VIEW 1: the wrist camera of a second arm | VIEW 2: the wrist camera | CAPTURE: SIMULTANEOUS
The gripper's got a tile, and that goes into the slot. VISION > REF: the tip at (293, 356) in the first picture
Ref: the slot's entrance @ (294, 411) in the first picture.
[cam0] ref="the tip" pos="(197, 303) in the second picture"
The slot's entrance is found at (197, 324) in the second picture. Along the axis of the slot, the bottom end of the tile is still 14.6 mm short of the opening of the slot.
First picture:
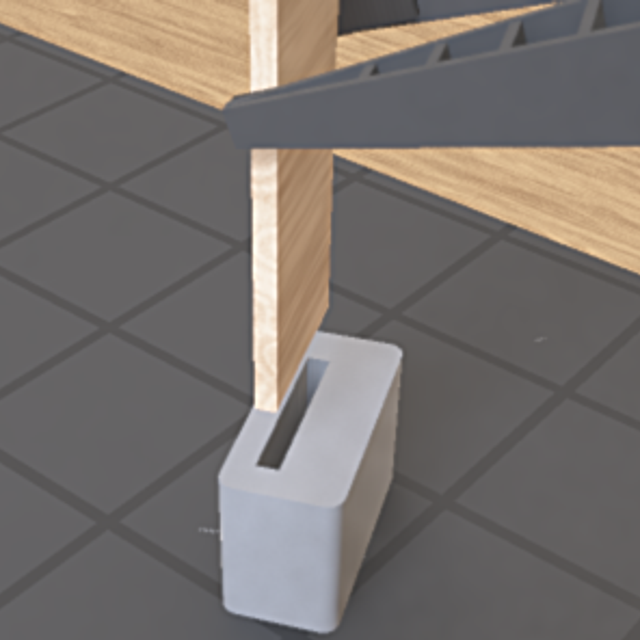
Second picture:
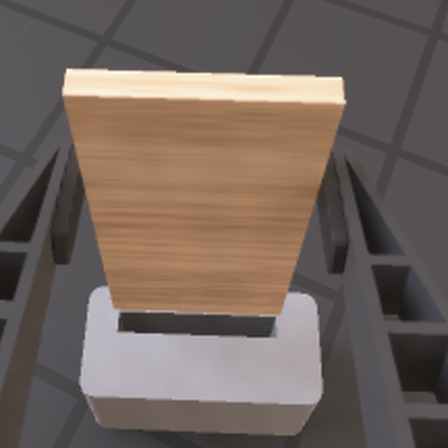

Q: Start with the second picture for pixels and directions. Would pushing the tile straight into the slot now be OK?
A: Yes. It's lined up and straight, so push it straight in.
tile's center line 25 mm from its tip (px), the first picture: (294, 251)
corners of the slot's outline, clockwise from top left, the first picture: (307, 357), (330, 361), (279, 470), (255, 465)
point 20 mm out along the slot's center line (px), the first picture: (295, 334)
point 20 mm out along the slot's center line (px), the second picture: (198, 296)
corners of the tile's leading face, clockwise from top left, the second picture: (115, 291), (279, 297), (280, 316), (113, 309)
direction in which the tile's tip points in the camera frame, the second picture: [0.00, 0.59, 0.81]
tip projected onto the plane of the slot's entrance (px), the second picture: (196, 323)
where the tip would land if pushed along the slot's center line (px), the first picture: (292, 411)
